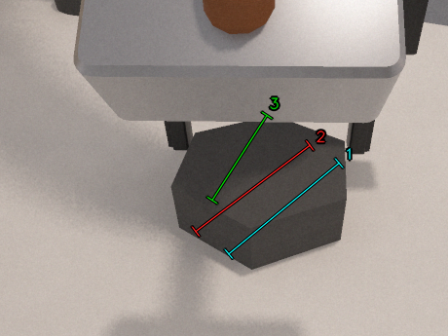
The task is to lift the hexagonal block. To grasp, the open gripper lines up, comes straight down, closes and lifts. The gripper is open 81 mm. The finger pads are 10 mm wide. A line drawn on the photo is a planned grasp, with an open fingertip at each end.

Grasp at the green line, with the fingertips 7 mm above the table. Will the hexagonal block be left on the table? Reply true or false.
true
